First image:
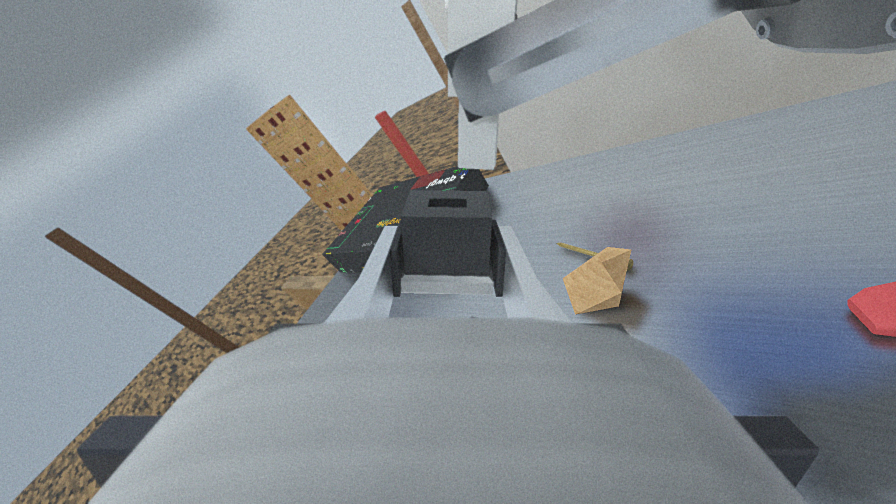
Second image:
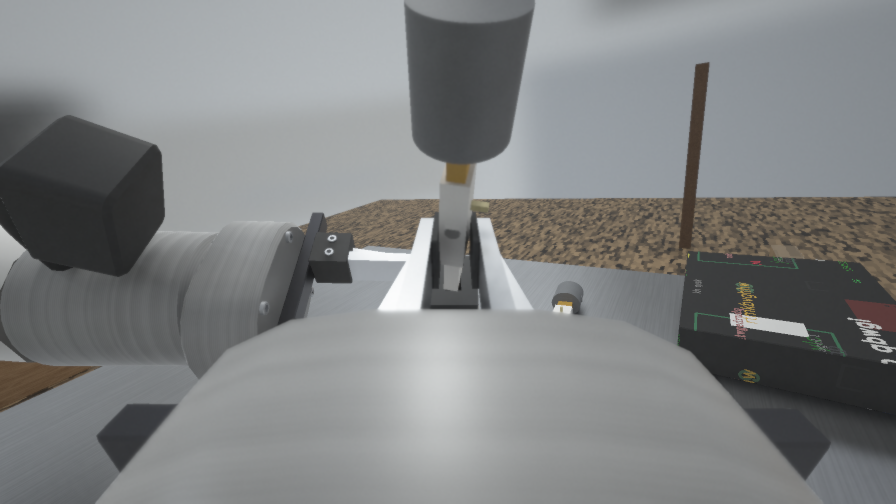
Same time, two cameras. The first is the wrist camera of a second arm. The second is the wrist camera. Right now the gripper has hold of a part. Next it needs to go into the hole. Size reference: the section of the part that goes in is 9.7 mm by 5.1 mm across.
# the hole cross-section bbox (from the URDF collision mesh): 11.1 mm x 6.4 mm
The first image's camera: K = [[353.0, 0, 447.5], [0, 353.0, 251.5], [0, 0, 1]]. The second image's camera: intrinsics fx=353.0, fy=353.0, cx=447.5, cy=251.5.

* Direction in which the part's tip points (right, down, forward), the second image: [-0.02, 0.64, 0.77]
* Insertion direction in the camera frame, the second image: [0.02, 0.64, 0.77]
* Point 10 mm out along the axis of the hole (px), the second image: (453, 263)
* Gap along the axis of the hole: 11 mm
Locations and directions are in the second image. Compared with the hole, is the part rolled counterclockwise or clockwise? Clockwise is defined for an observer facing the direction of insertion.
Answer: Clockwise
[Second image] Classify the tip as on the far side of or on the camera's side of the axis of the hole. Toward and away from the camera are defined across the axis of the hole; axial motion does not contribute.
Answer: Camera's side
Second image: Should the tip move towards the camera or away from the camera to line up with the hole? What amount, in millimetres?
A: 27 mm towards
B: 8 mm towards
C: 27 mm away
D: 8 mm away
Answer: D
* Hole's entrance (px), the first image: (447, 202)
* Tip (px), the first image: (477, 166)
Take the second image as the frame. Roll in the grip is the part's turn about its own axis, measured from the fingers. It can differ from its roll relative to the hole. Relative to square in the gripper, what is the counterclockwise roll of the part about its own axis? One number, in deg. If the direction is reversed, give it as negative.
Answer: -10
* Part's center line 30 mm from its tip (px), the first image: (482, 38)
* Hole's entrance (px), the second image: (453, 279)
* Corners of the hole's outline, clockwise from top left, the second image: (445, 268), (460, 268), (461, 290), (445, 290)
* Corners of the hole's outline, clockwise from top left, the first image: (429, 198), (466, 198), (466, 207), (427, 206)
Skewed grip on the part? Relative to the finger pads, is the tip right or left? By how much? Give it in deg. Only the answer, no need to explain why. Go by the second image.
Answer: Left, 2°
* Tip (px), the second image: (452, 280)
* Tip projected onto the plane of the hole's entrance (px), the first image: (475, 203)
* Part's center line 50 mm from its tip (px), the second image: (459, 168)
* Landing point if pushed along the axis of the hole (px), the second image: (453, 295)
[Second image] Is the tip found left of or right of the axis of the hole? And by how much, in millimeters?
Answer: 0 mm
